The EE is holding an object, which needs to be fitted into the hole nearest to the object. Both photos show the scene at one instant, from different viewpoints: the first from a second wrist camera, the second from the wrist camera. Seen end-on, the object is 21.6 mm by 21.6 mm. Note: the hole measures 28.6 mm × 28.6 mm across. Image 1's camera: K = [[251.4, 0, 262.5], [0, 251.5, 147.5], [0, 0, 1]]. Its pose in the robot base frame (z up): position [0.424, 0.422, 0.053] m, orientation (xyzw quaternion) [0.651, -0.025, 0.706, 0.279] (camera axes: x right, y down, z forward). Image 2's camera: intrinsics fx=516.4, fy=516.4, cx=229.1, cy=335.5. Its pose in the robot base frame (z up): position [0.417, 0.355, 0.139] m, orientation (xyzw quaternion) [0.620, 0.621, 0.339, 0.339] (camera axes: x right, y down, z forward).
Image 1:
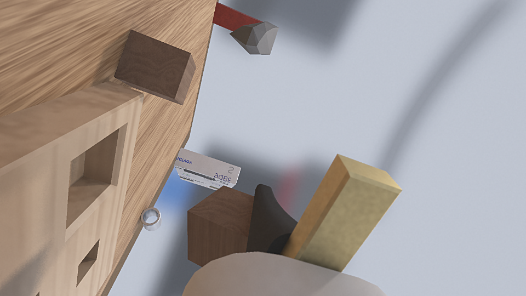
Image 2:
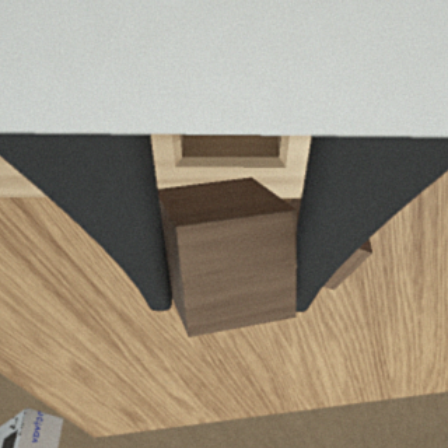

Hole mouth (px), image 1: (99, 176)
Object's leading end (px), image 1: (206, 220)
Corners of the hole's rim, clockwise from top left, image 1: (74, 163), (124, 128), (115, 185), (69, 234)
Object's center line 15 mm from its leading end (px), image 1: (238, 234)
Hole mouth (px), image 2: (230, 118)
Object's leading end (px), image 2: (207, 231)
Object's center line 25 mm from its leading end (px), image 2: (239, 273)
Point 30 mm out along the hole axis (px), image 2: (230, 195)
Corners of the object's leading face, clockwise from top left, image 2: (153, 189), (251, 176), (254, 268), (165, 283)
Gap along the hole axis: 42 mm
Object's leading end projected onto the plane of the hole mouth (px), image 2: (211, 117)
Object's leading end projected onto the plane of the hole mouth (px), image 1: (97, 188)
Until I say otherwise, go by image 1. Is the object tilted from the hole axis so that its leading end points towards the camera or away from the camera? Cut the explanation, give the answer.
Away
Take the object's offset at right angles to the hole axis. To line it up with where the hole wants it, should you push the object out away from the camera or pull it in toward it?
Pull in
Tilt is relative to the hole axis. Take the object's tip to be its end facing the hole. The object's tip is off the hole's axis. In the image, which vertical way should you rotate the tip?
Down
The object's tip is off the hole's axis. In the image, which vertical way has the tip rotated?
Up
